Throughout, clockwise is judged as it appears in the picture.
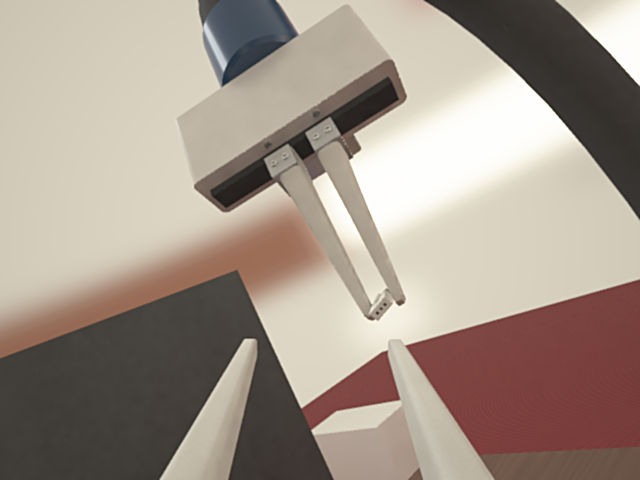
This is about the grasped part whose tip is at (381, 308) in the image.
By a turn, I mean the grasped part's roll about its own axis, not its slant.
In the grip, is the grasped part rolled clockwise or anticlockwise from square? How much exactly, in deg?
anticlockwise, 20°
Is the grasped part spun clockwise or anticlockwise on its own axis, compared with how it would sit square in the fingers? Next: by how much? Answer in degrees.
anticlockwise, 20°
